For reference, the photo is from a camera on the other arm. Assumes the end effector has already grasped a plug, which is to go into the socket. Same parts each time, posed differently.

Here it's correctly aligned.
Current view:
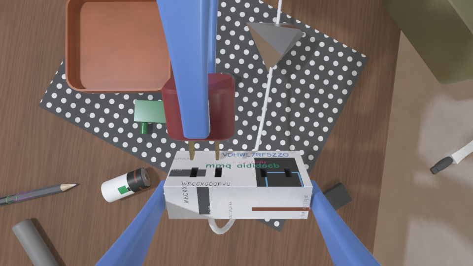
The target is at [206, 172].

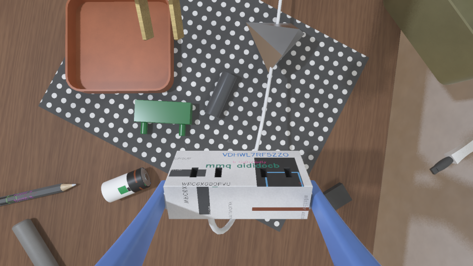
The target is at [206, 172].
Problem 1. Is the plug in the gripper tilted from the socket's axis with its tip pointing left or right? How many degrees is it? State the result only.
2° right
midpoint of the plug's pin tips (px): [163, 39]
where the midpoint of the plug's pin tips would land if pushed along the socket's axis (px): [181, 177]

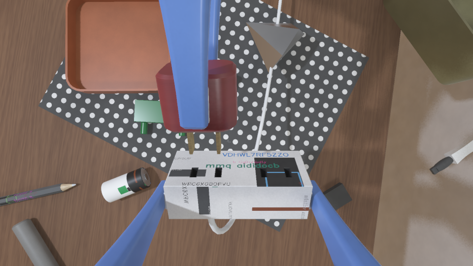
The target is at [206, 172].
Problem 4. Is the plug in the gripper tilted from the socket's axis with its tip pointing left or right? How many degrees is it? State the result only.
1° right
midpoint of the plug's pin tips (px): [205, 151]
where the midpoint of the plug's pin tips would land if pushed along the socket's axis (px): [207, 180]

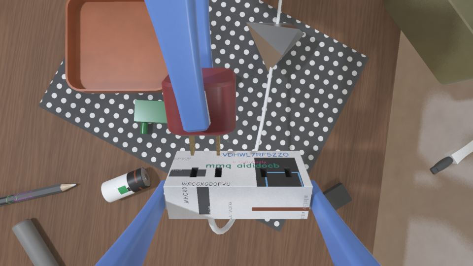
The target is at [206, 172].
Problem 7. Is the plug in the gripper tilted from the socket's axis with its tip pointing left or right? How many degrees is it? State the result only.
0°
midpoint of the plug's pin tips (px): [205, 152]
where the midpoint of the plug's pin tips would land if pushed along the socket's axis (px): [207, 172]

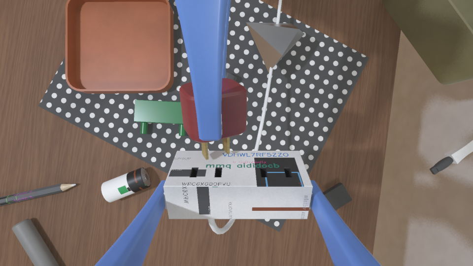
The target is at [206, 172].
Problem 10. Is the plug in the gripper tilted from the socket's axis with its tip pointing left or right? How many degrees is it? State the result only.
0°
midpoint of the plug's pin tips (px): [216, 154]
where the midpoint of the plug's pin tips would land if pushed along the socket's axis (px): [216, 157]

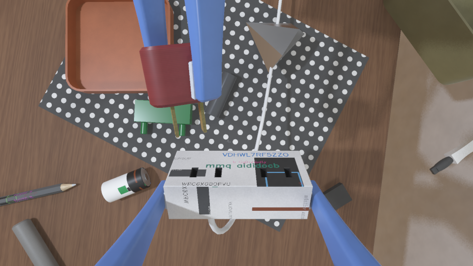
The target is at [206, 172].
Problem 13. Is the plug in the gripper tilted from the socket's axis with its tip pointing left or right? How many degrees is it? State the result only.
3° right
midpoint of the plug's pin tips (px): [190, 133]
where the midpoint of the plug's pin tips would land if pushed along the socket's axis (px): [195, 175]

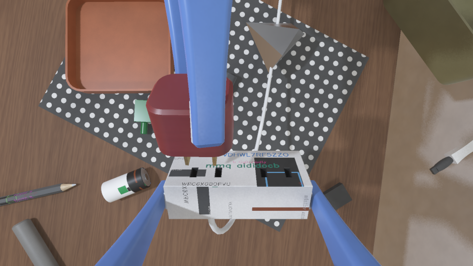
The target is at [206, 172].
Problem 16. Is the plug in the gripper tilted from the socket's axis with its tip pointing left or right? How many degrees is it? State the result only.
3° right
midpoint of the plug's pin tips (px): [201, 160]
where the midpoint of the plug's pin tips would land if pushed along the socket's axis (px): [203, 182]

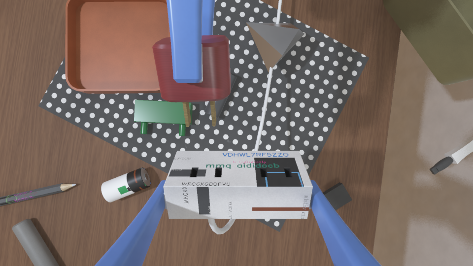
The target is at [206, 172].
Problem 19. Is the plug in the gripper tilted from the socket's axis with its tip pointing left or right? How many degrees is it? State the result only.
2° right
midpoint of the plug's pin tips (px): [201, 124]
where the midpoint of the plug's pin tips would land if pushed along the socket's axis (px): [204, 167]
